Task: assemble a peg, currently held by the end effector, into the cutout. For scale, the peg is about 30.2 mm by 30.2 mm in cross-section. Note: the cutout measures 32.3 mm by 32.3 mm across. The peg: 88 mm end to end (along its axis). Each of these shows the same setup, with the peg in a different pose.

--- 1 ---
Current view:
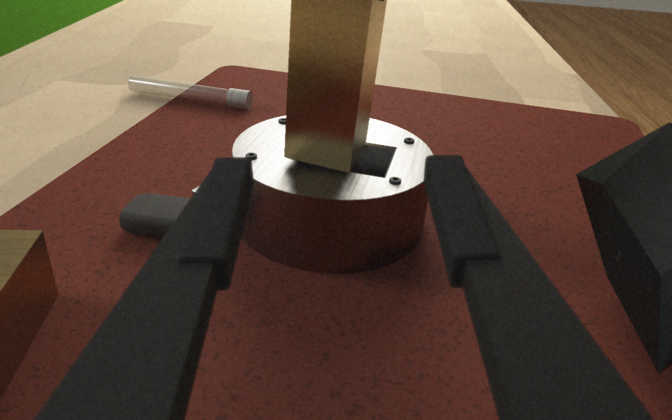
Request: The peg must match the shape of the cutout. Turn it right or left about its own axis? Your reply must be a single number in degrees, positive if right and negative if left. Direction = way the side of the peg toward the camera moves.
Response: 2

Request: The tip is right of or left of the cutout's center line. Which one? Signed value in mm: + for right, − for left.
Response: -13.4

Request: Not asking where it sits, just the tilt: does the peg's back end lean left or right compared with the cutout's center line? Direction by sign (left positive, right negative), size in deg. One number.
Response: -2
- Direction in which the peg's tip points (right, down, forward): [-0.10, 0.80, 0.60]

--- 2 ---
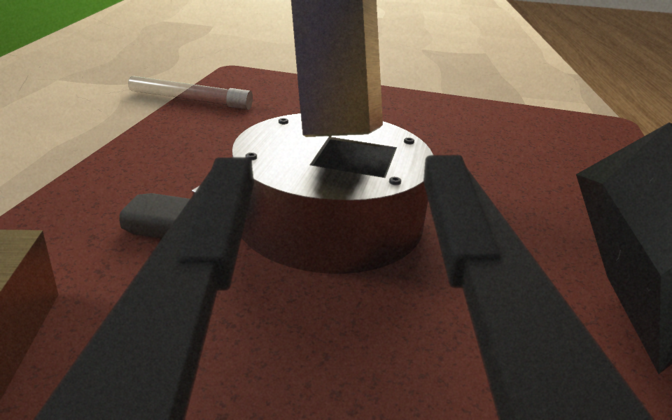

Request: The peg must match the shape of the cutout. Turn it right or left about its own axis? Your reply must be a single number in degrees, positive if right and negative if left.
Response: 1

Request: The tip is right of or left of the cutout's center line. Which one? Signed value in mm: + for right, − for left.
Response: -5.8

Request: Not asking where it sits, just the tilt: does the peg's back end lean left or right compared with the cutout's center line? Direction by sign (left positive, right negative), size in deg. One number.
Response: 8
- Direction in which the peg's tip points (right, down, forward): [0.07, 0.97, 0.23]
